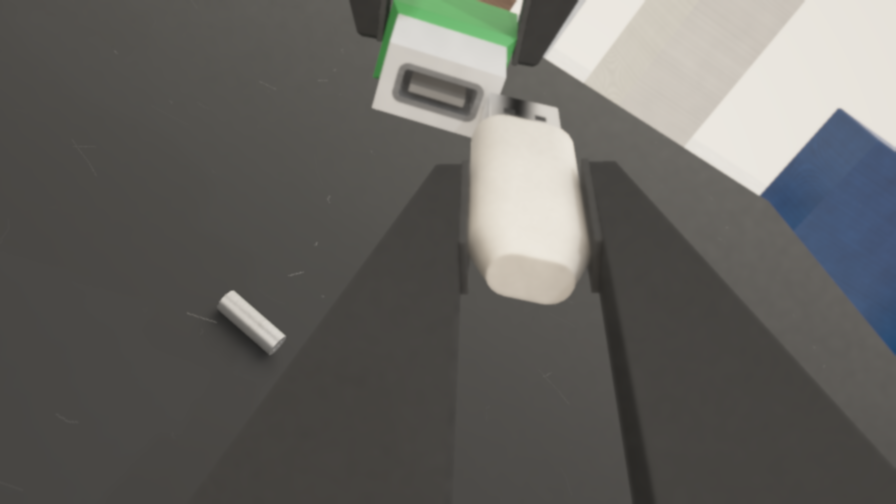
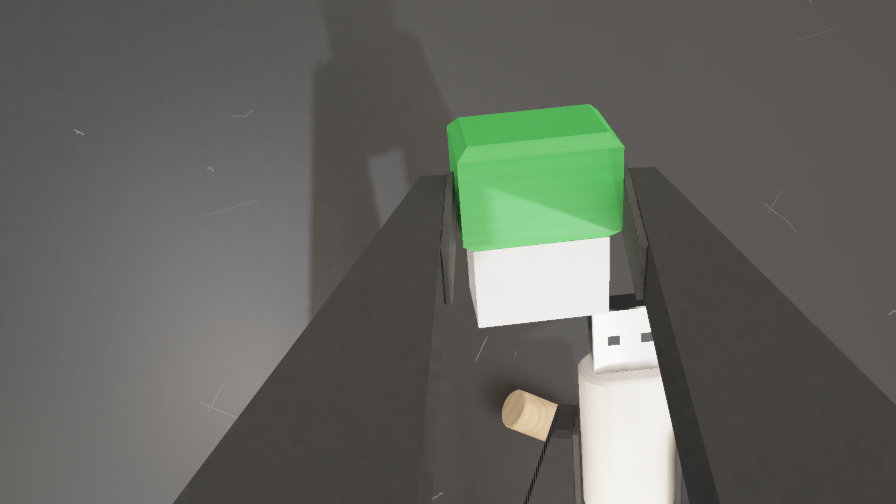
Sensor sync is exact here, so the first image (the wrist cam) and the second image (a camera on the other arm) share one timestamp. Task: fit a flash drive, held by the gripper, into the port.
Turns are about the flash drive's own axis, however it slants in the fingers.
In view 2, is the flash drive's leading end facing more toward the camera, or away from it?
Toward
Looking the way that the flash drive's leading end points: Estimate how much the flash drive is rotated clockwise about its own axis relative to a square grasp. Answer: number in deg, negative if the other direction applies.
16
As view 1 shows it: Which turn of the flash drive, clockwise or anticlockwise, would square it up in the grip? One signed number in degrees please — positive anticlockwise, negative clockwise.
16
